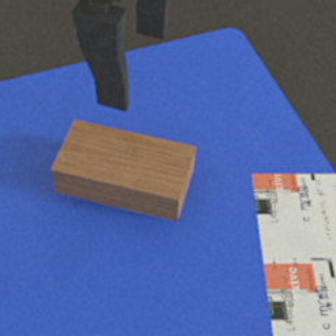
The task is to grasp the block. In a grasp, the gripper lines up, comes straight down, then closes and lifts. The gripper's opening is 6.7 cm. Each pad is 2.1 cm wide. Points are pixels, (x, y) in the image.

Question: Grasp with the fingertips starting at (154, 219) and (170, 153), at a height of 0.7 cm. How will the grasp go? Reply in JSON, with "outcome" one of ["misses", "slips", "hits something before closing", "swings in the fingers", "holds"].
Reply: {"outcome": "holds"}
